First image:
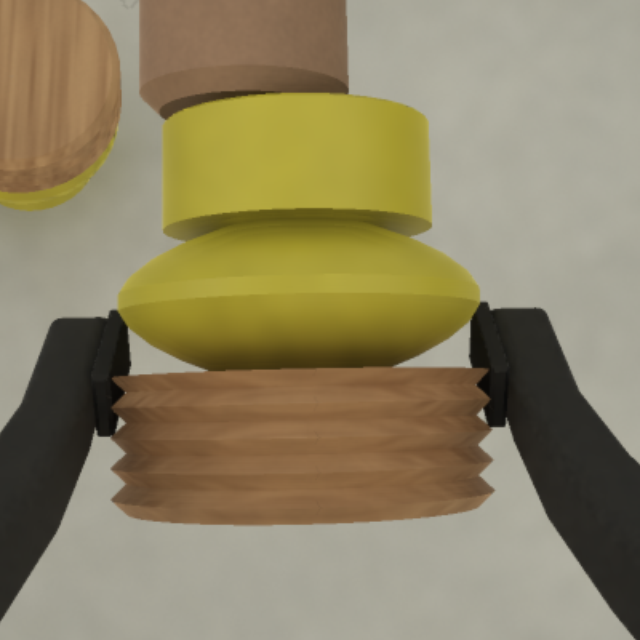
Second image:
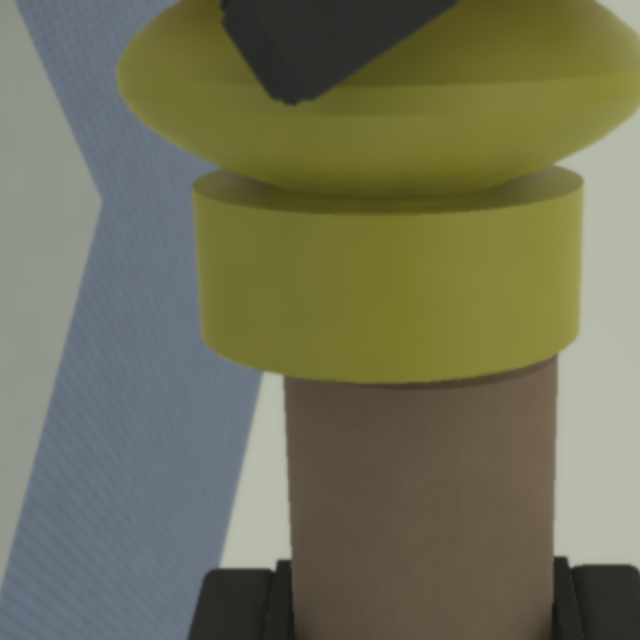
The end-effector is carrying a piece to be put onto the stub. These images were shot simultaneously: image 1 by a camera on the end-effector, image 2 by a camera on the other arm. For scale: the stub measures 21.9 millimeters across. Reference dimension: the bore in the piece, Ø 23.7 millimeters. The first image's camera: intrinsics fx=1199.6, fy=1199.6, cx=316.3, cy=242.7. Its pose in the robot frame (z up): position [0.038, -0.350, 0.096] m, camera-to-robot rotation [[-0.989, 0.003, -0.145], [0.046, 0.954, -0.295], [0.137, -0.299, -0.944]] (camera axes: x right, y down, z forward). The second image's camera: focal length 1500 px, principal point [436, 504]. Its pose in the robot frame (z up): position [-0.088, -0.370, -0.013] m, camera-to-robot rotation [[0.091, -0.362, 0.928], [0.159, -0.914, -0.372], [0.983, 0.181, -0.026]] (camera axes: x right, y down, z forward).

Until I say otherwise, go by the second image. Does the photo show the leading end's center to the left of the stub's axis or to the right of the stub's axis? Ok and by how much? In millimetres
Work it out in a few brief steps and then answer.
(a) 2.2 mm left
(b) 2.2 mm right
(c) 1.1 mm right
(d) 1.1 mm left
Leading end at [391, 330], stub at [420, 325]
Gap along the axis ≈ 1.0 mm
Pushed straight on, it lands at [391, 343]
Its miss has a component of 28.8 px left
Scale that way ≈ 12.99 px/mm
Offset = 28.8 / 12.99 = 2.2 mm
Answer: a

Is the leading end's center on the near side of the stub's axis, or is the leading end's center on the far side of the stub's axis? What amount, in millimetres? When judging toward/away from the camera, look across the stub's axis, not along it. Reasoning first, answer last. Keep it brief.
The second image: leading end at [391, 330], stub at [420, 325]
The first image: leading end at [295, 126], stub at [244, 112]
Let g be the gap along the axis, d the offset away from the second image's camera, and s the offset to the right in the second image
s ≈ -2.2 mm
In the second image it looks -0.4 mm out along the axis: 0.97 g + 0.25 d = -0.4
In the first image it looks 5.4 mm across the axis (right is positive): -1.0 d - 0.03 s = 5.4
Solving: g = 1.0 mm, d = -5.3 mm
Answer: 5.3 mm to the near side
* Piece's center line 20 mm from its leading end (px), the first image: [299, 313]
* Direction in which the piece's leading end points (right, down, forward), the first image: [-0.02, -0.99, 0.13]
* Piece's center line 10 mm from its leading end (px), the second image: [388, 196]
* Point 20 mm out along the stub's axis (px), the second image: [417, 60]
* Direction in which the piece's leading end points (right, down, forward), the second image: [0.01, 0.93, 0.36]
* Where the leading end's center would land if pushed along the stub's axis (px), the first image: [295, 117]
